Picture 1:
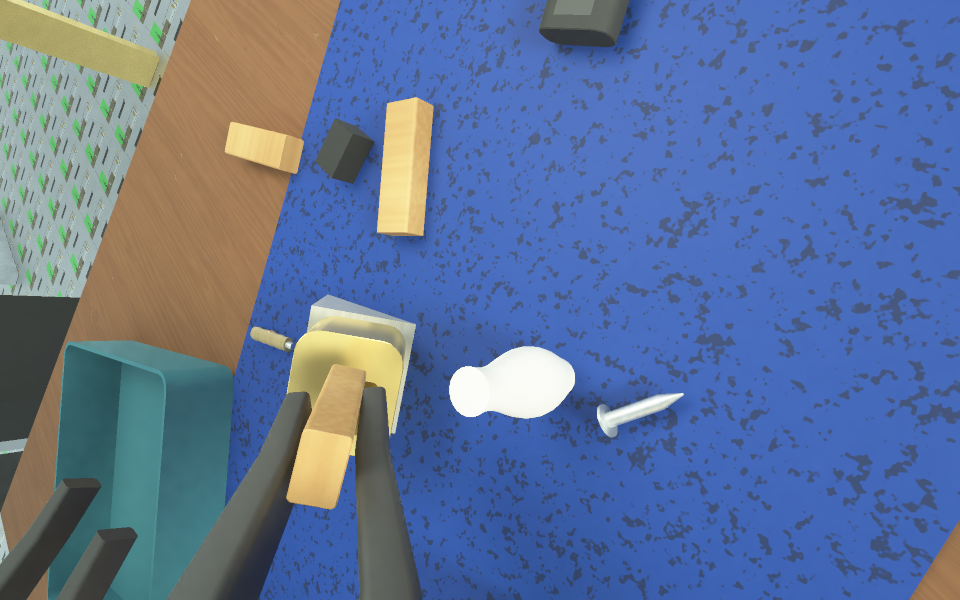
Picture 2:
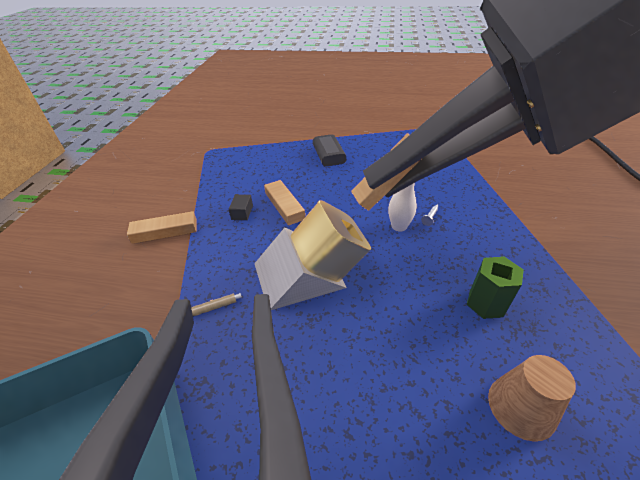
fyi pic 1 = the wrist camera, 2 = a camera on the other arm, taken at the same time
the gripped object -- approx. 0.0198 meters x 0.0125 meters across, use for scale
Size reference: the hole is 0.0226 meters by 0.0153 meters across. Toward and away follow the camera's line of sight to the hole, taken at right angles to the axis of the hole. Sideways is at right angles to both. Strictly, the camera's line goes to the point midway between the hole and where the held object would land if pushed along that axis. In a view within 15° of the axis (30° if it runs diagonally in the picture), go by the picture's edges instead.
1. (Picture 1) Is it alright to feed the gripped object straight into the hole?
No. Swing the gripped object's rear end 2° left, pivoting on its tip. Twist it 4° counterclockwise, as seen from its rear end. Shift the gripped object 6.2 mm right and 10.8 mm away from the camera. Then slide it straight in.
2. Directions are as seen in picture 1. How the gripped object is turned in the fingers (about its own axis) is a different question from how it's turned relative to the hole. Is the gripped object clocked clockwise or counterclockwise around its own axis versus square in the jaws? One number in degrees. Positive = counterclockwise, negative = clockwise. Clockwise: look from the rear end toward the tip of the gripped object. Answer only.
-17
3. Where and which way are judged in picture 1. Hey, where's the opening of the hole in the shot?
(355, 407)
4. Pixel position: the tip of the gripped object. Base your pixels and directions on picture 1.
(343, 392)
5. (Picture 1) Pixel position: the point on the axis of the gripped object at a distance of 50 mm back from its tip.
(325, 452)
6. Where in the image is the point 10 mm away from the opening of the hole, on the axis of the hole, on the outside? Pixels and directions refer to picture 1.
(352, 416)
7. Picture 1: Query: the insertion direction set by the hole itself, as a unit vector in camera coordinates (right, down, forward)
[-0.11, -0.12, 0.99]
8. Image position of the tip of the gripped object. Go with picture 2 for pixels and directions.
(359, 201)
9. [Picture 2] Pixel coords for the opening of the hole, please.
(352, 230)
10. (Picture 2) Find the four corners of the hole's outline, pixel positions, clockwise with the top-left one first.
(340, 218), (352, 224), (363, 242), (351, 236)
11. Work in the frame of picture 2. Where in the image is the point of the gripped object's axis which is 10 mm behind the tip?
(368, 192)
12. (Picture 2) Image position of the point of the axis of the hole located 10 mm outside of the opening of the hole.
(360, 221)
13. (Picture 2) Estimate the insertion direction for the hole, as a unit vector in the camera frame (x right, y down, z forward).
[-0.62, 0.70, 0.35]
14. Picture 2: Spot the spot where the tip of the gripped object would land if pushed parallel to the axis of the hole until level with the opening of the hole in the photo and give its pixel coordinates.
(343, 219)
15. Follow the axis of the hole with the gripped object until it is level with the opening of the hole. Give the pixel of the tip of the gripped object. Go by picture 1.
(350, 377)
